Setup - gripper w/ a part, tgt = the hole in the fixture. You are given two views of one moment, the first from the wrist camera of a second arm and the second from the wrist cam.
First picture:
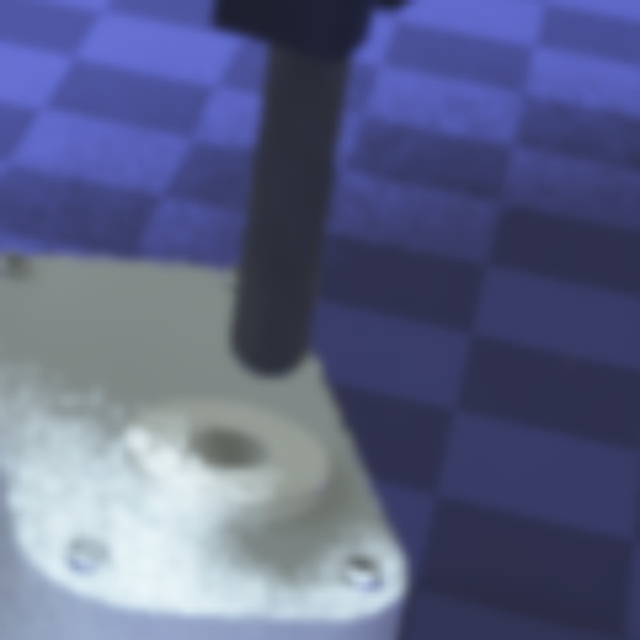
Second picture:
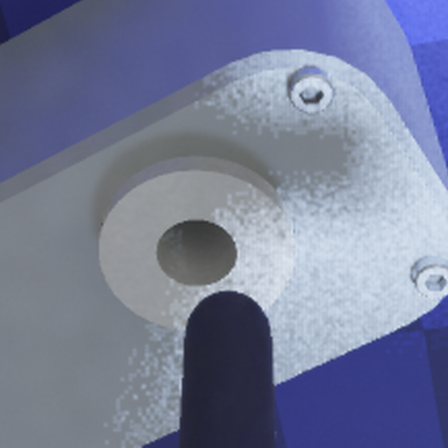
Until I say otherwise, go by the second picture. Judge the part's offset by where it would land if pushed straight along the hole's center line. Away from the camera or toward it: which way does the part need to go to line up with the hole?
away

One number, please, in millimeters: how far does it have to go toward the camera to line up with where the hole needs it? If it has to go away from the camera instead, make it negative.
-3.3 mm

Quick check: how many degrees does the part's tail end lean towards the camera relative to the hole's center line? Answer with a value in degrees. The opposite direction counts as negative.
-2

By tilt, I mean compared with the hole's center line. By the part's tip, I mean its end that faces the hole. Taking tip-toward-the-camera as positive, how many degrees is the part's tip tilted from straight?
2 degrees
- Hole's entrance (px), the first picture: (227, 448)
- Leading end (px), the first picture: (264, 374)
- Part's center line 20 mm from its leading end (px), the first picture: (292, 177)
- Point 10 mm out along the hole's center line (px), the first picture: (243, 355)
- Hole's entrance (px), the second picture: (196, 253)
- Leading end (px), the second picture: (228, 305)
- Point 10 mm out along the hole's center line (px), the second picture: (193, 330)
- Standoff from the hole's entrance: 10.5 mm
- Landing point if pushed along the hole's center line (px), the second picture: (228, 226)
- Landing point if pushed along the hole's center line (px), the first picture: (247, 472)

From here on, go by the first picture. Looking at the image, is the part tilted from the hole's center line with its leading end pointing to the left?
No
